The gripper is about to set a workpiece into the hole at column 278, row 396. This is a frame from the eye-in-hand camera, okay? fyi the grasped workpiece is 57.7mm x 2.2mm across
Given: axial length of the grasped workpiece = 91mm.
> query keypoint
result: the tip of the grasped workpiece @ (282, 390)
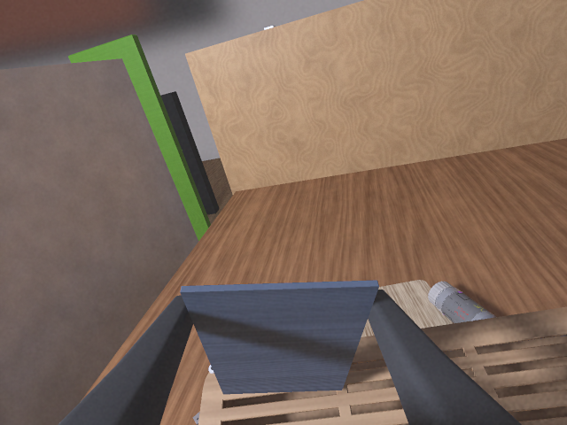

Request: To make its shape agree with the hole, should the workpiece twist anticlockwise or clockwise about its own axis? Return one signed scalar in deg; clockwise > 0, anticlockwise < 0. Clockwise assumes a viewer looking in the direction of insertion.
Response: -1

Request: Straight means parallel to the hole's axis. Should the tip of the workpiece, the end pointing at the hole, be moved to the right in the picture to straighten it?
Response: Yes

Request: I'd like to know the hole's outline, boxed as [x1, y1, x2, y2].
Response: [222, 385, 336, 408]

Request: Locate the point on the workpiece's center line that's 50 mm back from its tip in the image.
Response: (281, 346)

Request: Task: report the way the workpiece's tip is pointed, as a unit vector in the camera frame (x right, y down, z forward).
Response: [0.01, 0.72, 0.69]

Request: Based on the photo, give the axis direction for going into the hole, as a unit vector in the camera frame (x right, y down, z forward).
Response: [0.24, 0.70, 0.68]

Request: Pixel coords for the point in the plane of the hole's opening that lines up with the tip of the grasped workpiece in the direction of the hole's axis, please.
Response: (286, 395)
